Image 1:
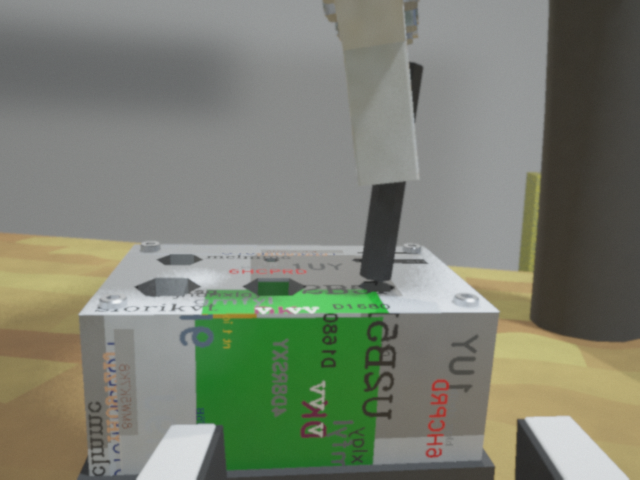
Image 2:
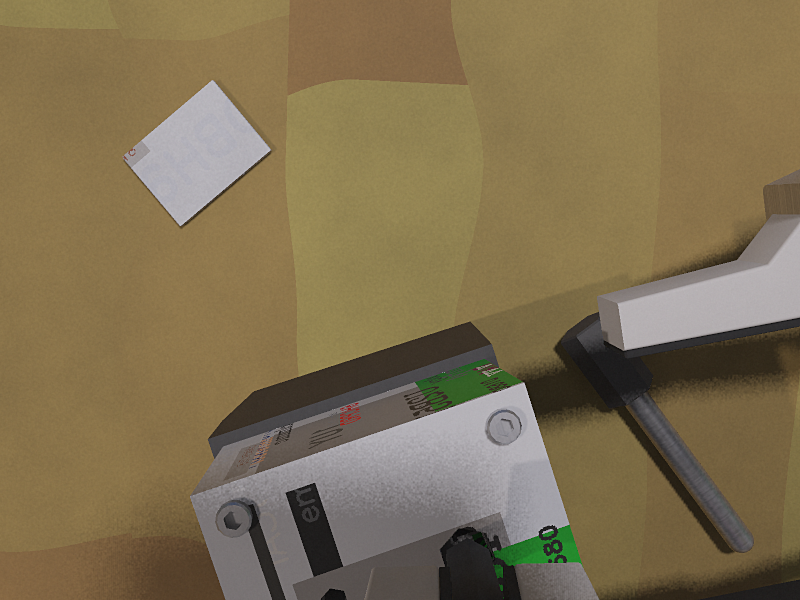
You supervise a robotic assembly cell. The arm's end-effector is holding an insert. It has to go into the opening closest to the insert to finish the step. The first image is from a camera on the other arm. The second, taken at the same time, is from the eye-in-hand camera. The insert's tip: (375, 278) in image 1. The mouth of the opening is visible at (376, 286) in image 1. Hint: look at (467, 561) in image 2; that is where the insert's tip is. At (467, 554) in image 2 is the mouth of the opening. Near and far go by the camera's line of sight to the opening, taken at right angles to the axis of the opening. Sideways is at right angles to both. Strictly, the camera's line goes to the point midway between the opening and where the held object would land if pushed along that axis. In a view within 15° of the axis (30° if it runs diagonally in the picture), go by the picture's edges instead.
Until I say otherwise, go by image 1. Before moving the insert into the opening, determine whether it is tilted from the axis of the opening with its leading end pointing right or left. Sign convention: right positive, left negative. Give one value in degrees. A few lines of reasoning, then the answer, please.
Leading end at (375, 278)
20 mm back along its center line: (387, 196)
If it were straight, that would be at (380, 196)
The difference has a component of 6.7 px right
At about 4.26 px/mm, that's 6.7 / 4.26 = 1.6 mm
Its back end leans asin(1.6 / 20) = 5° that way, so its leading end points left
Answer: -5
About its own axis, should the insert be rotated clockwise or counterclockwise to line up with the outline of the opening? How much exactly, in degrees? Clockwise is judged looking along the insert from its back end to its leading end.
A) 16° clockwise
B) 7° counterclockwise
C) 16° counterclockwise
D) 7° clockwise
C
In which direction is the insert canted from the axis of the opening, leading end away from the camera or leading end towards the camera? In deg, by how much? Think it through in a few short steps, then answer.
If it were straight, the insert would be seen about 73° from end-on
It's seen about 78° from end-on
Its back end leans 78 - 73 = 5° away from the camera, so its leading end points towards the camera
Answer: 5° towards
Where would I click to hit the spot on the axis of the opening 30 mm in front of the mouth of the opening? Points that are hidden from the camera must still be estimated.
(384, 162)
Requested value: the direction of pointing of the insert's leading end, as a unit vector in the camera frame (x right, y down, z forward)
[-0.13, 0.98, 0.15]
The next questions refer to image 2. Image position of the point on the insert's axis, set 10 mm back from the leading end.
(471, 580)
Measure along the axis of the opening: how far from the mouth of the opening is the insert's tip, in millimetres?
1.9 mm
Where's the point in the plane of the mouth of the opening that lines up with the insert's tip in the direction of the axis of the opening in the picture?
(466, 557)
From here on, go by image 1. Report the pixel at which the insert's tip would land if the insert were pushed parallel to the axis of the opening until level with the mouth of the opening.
(374, 285)
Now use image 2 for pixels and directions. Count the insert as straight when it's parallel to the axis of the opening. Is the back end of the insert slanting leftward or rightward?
It slants leftward.
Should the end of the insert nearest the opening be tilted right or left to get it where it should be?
left
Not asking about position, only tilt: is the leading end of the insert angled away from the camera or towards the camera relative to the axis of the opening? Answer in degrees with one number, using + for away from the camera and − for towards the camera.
6
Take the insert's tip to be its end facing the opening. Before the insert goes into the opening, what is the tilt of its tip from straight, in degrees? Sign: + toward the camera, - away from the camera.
-6°
